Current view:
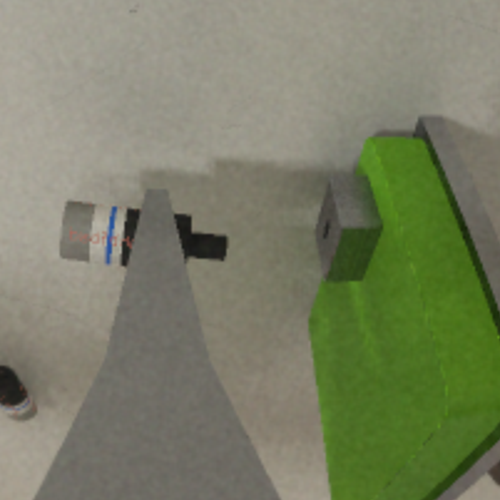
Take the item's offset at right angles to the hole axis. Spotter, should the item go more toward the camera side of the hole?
No
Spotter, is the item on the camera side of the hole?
Yes
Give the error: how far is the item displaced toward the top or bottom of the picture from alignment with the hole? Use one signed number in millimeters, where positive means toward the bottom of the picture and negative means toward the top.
+4 mm
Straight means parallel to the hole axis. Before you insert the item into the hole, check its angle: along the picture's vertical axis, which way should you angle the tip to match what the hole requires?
Up
